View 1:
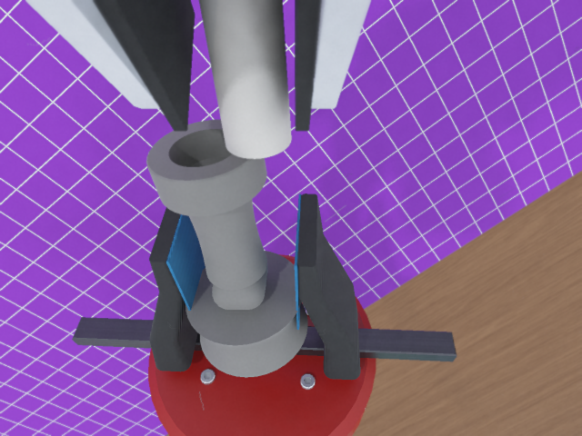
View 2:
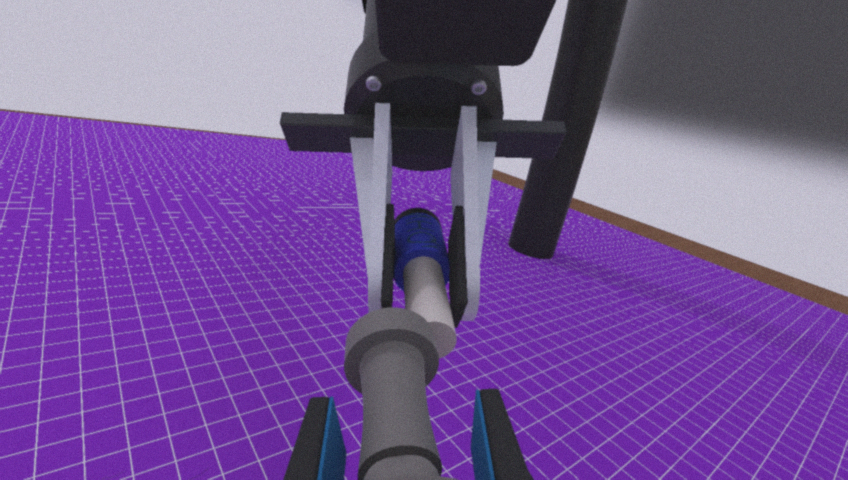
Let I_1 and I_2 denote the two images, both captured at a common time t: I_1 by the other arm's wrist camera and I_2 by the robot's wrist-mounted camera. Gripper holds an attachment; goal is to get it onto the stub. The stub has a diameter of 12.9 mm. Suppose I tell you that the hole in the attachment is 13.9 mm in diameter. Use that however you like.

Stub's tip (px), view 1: (258, 140)
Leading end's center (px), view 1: (203, 146)
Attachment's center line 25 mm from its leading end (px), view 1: (229, 237)
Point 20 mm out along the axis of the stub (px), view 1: (268, 216)
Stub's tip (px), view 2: (432, 341)
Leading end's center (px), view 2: (390, 342)
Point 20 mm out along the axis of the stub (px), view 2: (440, 403)
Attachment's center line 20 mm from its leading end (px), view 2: (395, 406)
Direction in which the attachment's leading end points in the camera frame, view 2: [-0.12, -0.46, 0.88]
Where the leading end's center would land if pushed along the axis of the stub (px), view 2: (390, 340)
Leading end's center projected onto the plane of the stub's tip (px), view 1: (203, 144)
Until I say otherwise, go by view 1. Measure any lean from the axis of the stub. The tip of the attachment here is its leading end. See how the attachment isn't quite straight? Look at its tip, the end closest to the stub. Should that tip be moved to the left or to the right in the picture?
Right
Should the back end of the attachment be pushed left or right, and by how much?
Left, 2°
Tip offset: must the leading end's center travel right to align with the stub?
Yes
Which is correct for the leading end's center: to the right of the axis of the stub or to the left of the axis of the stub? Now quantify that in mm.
Left, 10.7 mm
